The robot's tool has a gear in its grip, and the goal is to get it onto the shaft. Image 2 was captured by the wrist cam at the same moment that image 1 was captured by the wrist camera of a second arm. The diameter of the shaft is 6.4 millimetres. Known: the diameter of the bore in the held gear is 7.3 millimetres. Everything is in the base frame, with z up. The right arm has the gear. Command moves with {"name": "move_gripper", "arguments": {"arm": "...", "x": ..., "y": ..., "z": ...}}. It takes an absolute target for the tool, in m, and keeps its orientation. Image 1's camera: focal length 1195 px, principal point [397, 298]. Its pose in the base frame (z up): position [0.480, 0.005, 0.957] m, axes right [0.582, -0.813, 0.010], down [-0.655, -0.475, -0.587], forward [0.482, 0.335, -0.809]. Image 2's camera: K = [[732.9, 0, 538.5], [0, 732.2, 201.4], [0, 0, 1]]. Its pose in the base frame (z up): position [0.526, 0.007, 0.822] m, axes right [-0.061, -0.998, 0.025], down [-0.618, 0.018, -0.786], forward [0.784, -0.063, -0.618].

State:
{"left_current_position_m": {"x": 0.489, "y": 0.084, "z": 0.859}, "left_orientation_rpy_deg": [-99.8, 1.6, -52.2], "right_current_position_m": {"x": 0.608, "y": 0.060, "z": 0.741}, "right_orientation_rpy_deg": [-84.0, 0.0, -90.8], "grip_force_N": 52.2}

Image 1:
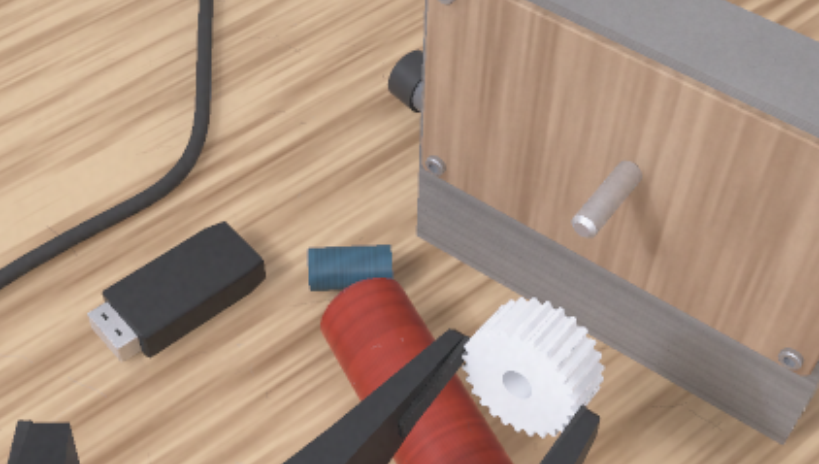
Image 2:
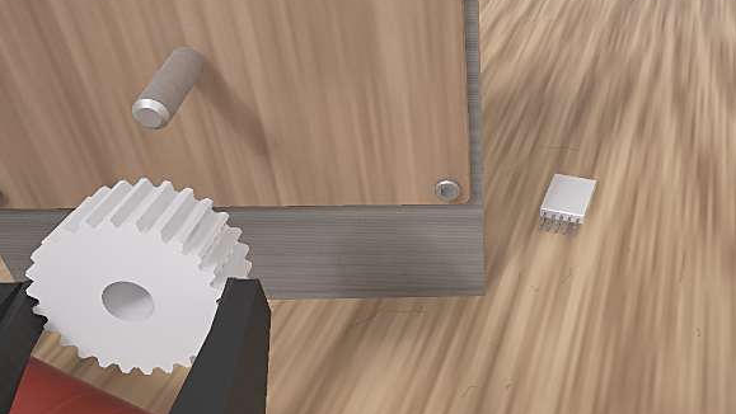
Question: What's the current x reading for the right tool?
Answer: 0.608 m
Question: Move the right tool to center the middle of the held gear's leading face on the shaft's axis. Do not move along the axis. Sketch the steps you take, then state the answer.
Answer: Now at {"x": 0.608, "y": 0.060, "z": 0.741}
Move by {"x": 0.000, "y": 0.008, "z": 0.010}
x: 0.608 + 0.000 = 0.608
y: 0.060 + 0.008 = 0.068
z: 0.741 + 0.010 = 0.751
Answer: {"name": "move_gripper", "arguments": {"arm": "right", "x": 0.608, "y": 0.068, "z": 0.751}}
